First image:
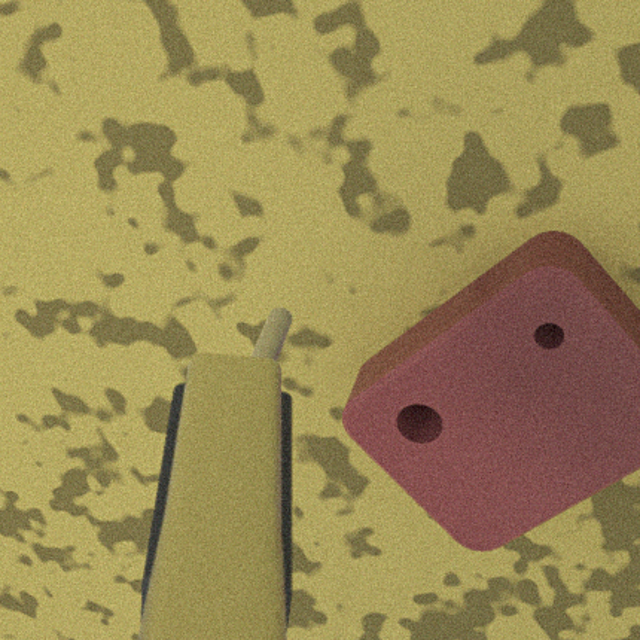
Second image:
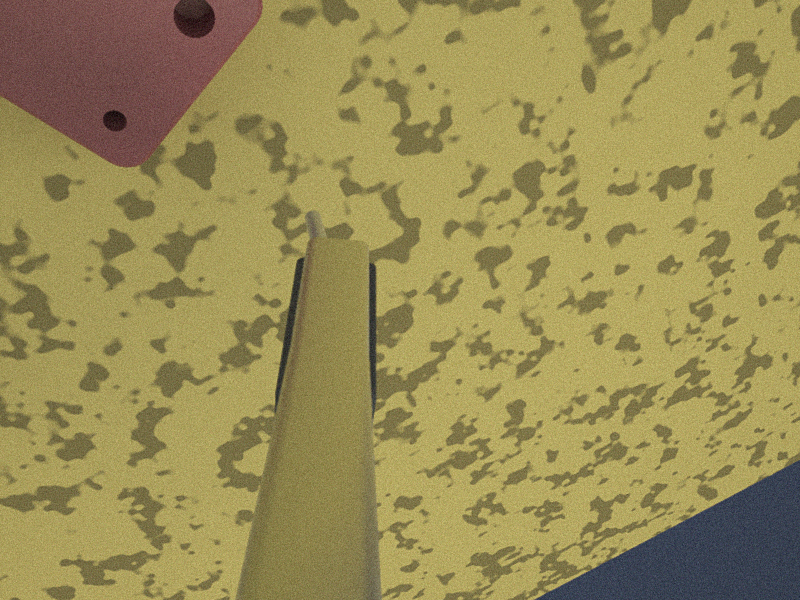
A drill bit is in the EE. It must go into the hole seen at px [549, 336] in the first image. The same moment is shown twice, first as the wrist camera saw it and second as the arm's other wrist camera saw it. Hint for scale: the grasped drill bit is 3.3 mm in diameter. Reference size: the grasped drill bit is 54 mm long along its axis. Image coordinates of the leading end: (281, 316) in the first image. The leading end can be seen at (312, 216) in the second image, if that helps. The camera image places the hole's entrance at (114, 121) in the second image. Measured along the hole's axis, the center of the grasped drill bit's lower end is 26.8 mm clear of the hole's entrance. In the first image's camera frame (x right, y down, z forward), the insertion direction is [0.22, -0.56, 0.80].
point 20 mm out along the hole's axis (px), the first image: (541, 404)
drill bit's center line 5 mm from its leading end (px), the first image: (273, 335)
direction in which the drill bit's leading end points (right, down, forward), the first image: [0.17, -0.59, 0.79]
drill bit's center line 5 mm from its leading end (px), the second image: (315, 229)
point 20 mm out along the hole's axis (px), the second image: (111, 163)
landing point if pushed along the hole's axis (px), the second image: (292, 158)
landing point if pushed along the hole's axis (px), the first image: (325, 236)
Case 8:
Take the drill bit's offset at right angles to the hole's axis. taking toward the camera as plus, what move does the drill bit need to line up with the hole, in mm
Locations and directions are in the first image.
-5.4 mm
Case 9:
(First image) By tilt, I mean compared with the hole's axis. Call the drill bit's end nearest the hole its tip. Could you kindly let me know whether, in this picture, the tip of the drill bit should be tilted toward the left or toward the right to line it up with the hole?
The tip should be tilted toward the right.
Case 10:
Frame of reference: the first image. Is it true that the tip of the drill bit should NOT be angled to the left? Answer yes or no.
yes
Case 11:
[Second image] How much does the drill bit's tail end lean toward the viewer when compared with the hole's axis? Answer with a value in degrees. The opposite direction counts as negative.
1.3
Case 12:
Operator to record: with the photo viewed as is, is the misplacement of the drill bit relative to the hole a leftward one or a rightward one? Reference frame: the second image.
Rightward
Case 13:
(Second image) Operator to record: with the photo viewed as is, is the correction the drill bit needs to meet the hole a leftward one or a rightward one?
Leftward
